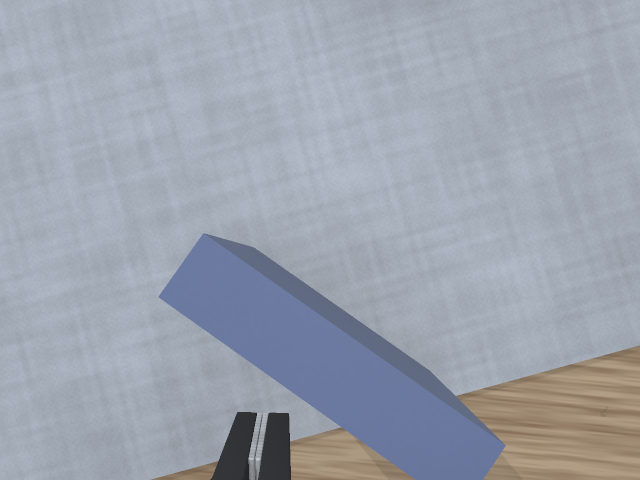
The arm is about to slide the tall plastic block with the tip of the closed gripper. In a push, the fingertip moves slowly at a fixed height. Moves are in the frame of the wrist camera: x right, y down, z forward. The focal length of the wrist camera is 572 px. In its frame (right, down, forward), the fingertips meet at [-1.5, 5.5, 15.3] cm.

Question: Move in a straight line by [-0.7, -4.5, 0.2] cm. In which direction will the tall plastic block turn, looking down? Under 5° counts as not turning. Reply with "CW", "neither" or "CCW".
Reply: CW
